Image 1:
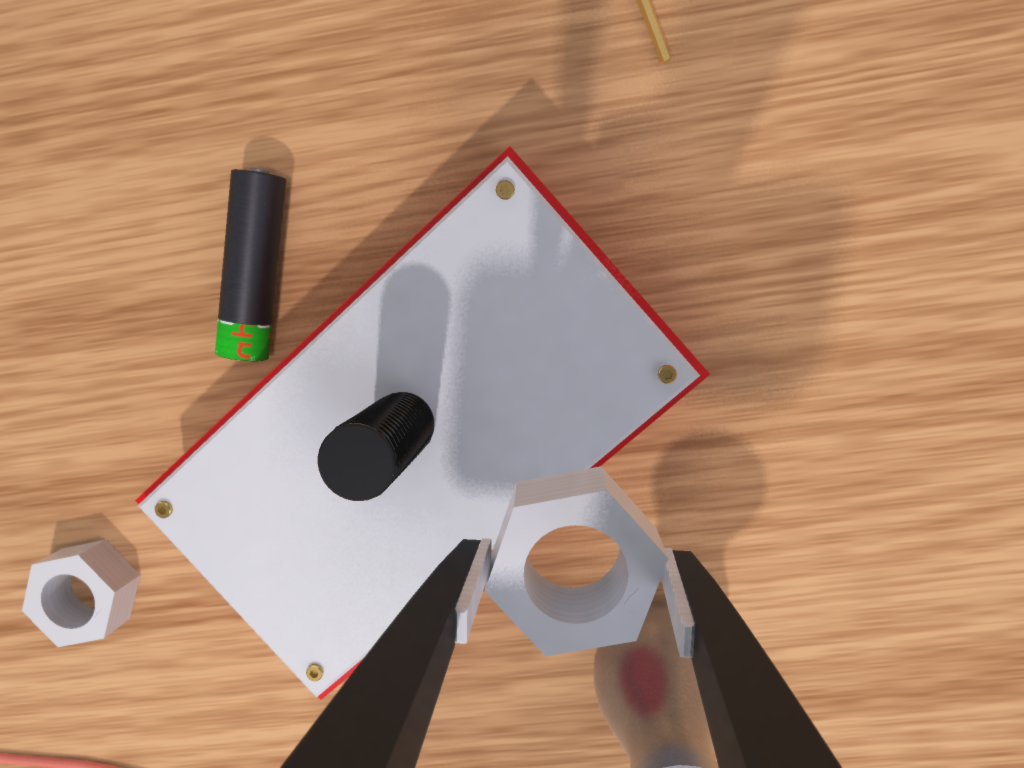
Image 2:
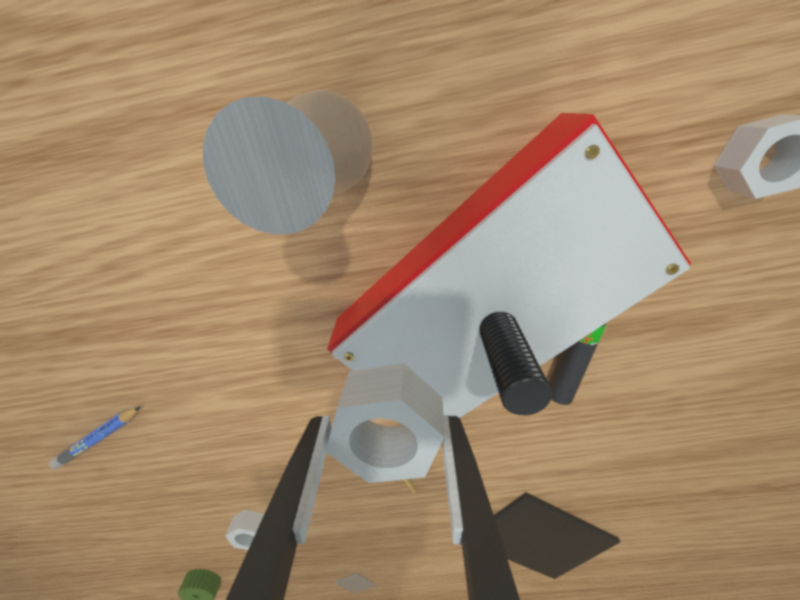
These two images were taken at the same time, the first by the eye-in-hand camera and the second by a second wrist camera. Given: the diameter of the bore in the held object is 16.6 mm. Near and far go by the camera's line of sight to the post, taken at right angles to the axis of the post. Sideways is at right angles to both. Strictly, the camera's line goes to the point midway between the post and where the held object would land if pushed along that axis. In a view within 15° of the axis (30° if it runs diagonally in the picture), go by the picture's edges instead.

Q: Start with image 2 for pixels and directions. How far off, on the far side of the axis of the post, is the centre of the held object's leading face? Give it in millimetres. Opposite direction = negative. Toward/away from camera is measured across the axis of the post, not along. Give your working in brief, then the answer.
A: Image 2: leading end at x=388, y=404, post at x=527, y=398
Image 1: leading end at x=572, y=542, post at x=355, y=463
Let g be the gap along the axis, d the offset away from image 2's camera, and s the offset to the right in image 2
s ≈ -39.5 mm
In image 2 it looks -9.5 mm out along the axis: 0.73 g + 0.67 d + 0.15 s = -9.5
In image 1 it looks 35.1 mm across the axis (down is positive): -0.87 d - 0.5 s = 35.1
Solving: g = 11.3 mm, d = -17.6 mm
Answer: -17.6

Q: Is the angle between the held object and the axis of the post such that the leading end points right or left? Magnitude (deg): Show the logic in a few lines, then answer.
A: Leading end at x=388, y=404
10 mm back along its center line: x=384, y=432
If it were straight, that would be at x=387, y=433
The difference has a component of 1.9 px left
At about 3.96 px/mm, that's 1.9 / 3.96 = 0.5 mm
Its tail end leans asin(0.5 / 10) = 3° that way, so its leading end points right
Answer: 3° right

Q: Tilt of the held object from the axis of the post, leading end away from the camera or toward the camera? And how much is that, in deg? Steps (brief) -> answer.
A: Leading end at x=388, y=404
10 mm back along its center line: x=384, y=432
If it were straight, that would be at x=387, y=433
The difference has a component of 1.3 px toward the camera
At about 2.94 px/mm, that's 1.3 / 2.94 = 0.4 mm
Its tail end leans asin(0.4 / 10) = 2° that way, so its leading end points away from the camera
Answer: 2° away

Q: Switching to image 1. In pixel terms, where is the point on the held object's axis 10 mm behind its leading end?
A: x=574, y=565

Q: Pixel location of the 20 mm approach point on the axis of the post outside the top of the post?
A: x=321, y=491

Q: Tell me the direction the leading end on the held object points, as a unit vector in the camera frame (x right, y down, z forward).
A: [0.04, -0.18, 0.98]

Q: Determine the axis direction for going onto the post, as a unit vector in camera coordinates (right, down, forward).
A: [0.09, -0.14, 0.99]

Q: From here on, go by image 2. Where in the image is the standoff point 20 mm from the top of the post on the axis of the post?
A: x=550, y=453

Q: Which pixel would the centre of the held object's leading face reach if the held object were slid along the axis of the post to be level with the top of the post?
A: x=390, y=376

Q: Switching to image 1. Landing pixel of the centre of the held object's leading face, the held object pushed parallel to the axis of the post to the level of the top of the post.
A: x=573, y=522
